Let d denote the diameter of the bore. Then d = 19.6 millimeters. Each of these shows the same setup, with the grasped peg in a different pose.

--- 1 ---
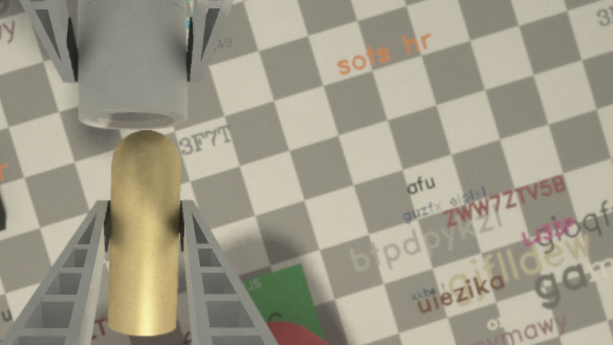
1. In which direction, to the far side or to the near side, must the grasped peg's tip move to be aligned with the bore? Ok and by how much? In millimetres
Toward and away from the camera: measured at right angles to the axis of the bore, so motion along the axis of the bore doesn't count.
0 mm

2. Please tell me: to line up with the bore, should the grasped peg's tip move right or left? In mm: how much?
left, 4 mm

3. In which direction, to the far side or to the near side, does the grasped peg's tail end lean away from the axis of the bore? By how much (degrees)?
far side, 5°
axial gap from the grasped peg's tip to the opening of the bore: 3 mm

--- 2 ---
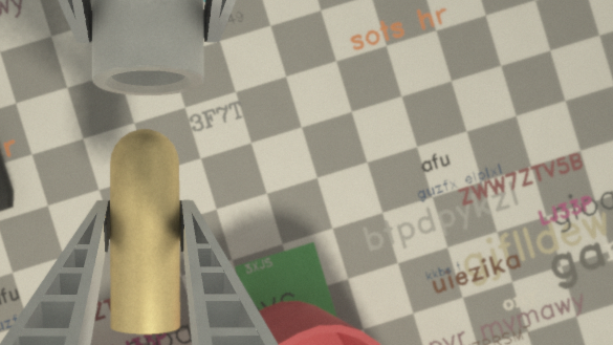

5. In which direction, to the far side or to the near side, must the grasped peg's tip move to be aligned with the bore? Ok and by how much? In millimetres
near side, 6 mm

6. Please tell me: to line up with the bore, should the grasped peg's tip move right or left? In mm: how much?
right, 1 mm

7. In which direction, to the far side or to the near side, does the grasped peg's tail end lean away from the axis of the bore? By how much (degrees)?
0°
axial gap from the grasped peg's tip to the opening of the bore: 11 mm
